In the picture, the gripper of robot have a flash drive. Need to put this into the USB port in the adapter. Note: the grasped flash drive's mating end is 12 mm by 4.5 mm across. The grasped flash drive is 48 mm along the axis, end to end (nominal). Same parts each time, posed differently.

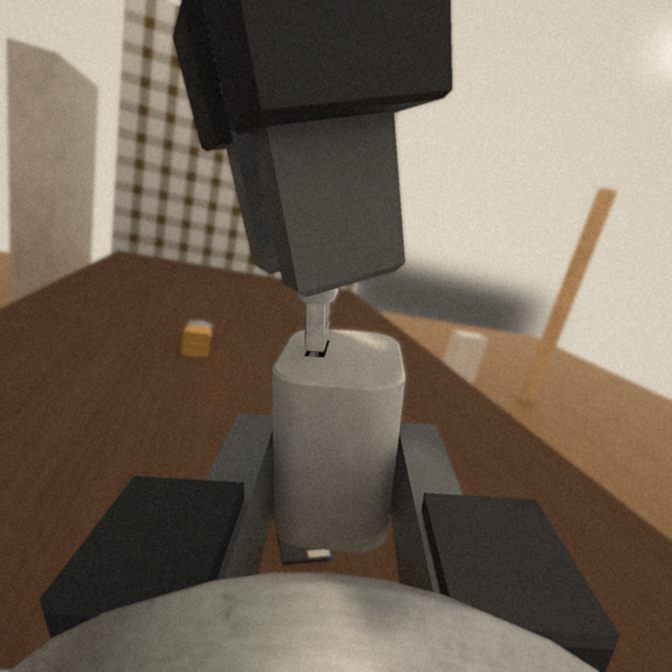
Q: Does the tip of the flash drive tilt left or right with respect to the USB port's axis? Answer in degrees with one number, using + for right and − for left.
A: 0.0
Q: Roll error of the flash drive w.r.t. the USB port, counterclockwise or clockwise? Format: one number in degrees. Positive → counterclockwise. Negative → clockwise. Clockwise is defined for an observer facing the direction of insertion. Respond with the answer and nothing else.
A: 0.0
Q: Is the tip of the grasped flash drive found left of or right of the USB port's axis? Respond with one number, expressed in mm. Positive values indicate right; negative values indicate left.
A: -0.1
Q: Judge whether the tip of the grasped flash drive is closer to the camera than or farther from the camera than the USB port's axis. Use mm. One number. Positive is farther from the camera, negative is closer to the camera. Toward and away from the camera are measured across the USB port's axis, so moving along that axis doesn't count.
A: 0.0
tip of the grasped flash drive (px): [317, 343]

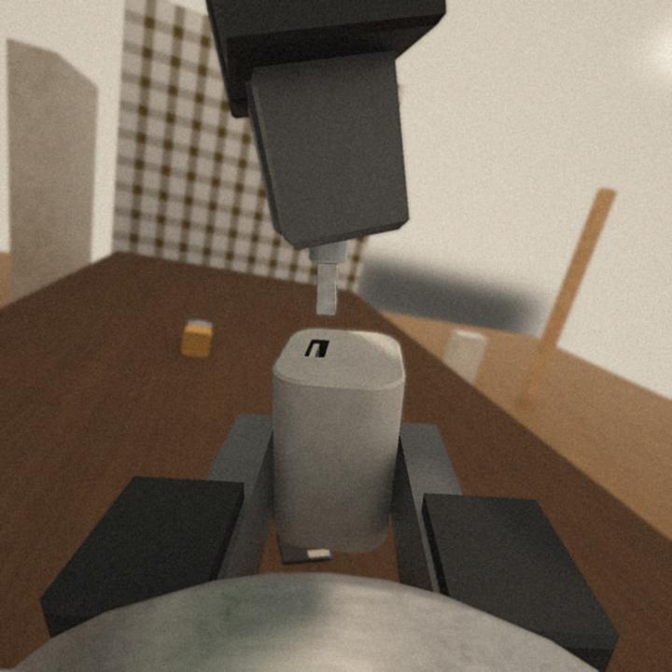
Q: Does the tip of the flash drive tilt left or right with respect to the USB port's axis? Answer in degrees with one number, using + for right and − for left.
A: 0.0
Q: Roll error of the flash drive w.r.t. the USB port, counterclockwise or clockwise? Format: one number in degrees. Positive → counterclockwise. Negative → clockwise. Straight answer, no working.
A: 3.1
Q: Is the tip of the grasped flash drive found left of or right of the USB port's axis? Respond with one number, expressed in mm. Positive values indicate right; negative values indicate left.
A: 1.8
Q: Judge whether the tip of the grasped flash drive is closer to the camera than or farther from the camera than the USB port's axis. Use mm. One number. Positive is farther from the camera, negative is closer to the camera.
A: 1.1
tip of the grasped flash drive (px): [326, 308]

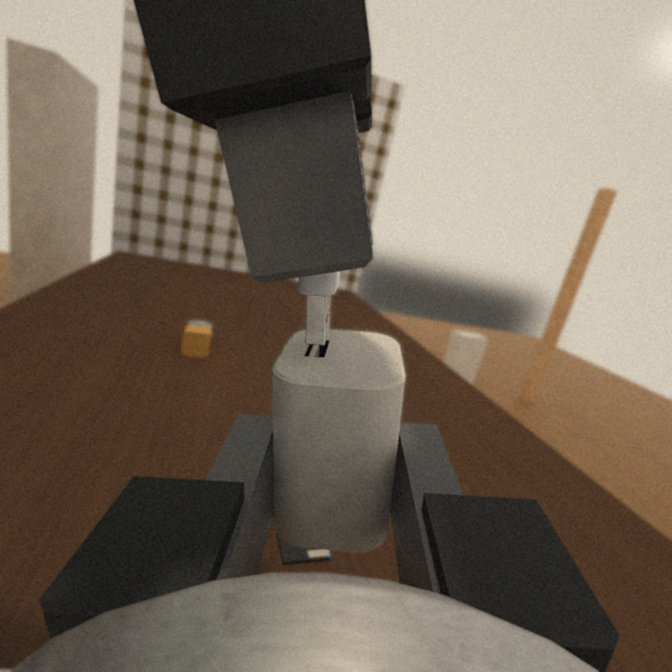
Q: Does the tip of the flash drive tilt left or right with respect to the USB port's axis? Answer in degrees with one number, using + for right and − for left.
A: 0.0
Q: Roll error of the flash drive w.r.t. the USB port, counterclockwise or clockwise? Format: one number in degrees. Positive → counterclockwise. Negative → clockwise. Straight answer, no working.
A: 0.0
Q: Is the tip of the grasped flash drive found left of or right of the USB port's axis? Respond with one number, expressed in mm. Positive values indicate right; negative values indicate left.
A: 0.0
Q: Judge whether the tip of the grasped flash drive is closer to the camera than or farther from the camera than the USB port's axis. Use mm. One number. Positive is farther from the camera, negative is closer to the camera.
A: 0.0
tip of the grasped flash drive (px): [318, 336]

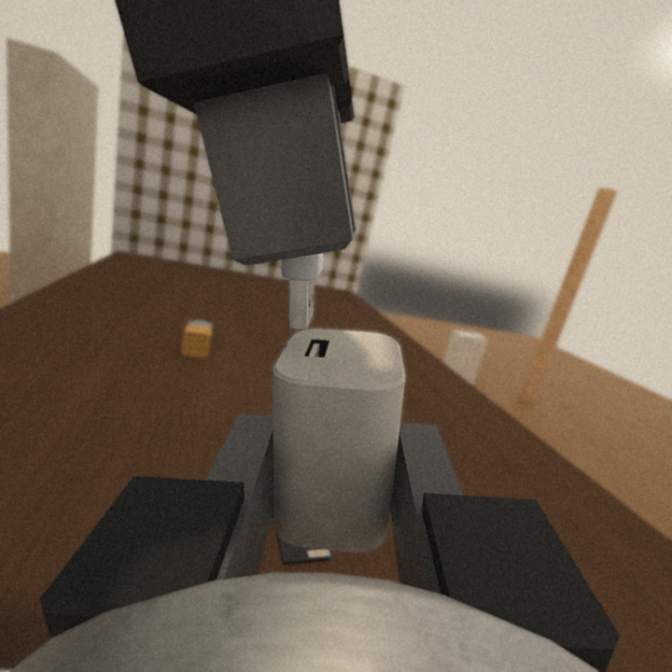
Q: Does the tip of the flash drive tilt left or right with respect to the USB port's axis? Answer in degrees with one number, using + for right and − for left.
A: -0.5
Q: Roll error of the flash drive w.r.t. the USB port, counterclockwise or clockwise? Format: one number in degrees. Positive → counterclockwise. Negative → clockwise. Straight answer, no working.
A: 1.0
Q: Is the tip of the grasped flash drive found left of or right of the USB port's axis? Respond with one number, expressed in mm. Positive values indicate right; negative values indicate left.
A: -4.2
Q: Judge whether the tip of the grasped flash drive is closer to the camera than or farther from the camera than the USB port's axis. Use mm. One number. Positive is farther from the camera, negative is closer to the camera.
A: 3.3
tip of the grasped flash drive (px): [301, 321]
